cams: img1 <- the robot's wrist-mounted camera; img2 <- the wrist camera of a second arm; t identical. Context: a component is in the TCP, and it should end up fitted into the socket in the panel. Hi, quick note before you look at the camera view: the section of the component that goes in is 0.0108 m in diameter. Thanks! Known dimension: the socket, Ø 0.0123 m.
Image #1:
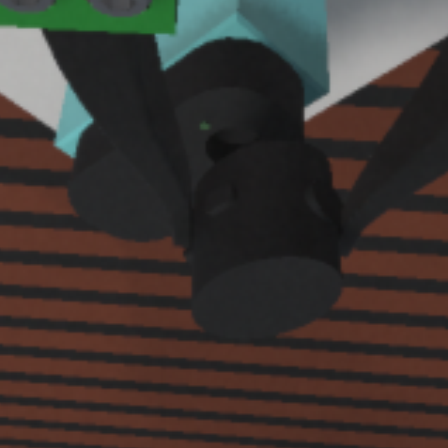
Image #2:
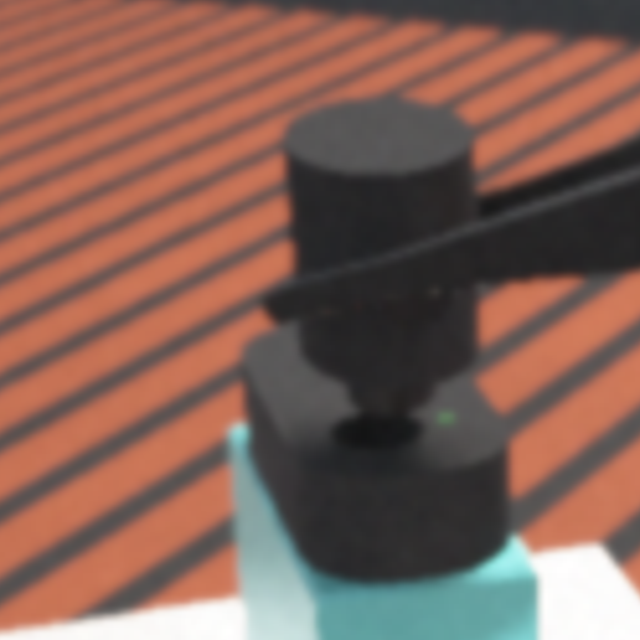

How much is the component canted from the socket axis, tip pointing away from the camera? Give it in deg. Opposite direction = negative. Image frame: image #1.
0.0
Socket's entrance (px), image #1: (235, 148)
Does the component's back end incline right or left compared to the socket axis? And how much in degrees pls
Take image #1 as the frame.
Right, 2.3 degrees
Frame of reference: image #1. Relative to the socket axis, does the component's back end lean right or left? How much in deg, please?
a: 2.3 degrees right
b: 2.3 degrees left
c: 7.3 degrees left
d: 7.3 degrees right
a
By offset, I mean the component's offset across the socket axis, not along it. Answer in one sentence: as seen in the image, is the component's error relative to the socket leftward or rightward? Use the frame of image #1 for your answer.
Its error is rightward.
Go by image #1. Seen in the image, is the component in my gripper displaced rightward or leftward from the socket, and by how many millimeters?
Rightward, 5.0 mm
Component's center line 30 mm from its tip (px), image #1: (264, 285)
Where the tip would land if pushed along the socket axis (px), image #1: (260, 131)
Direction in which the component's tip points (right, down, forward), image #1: [0.04, -0.77, 0.63]
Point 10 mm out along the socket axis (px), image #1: (233, 185)
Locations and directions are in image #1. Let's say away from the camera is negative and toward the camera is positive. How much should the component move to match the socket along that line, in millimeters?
-5.1 mm
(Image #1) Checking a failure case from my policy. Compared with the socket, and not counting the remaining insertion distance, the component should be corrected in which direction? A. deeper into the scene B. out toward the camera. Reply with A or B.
A
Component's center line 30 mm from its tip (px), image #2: (378, 158)
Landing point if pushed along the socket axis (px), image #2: (393, 451)
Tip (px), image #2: (391, 397)
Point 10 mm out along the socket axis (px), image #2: (374, 355)
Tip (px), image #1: (260, 158)
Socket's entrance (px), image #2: (377, 430)
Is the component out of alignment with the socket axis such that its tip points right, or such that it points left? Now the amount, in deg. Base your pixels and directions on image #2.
Right, 1.1 degrees
